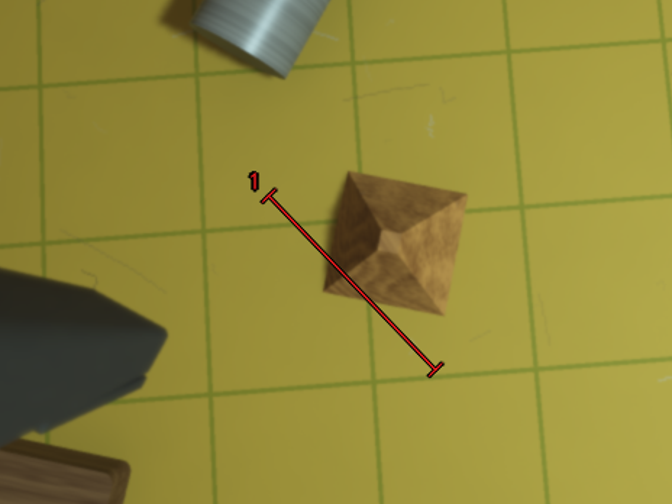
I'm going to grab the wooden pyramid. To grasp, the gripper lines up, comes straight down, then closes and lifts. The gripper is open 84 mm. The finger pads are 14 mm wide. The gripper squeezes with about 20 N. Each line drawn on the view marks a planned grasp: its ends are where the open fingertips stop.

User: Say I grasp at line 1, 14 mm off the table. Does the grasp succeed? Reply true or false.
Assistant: false
